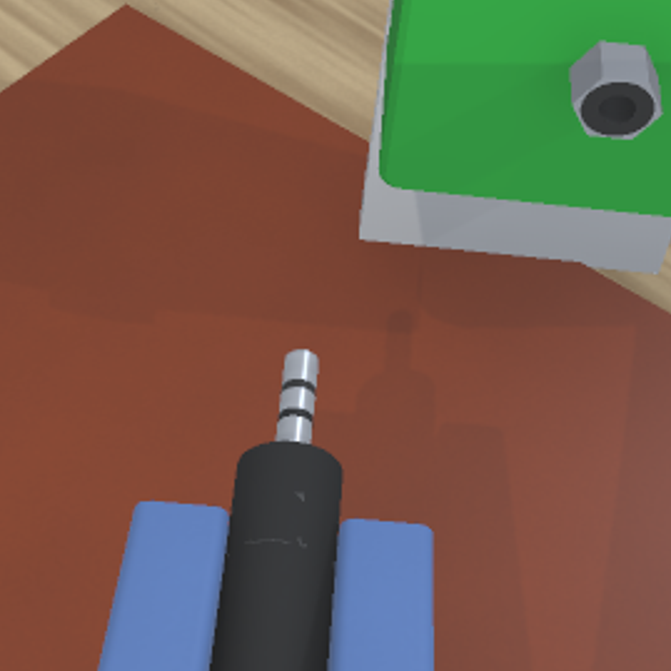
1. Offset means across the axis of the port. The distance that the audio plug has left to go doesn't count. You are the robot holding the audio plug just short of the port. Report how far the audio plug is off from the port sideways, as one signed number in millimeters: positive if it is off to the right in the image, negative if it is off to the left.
-33.8 mm

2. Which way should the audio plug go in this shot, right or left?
It should go right.

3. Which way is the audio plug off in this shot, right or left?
It's off to the left.

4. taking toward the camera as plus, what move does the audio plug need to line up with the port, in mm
+10.7 mm

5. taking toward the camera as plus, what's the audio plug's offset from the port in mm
-10.7 mm
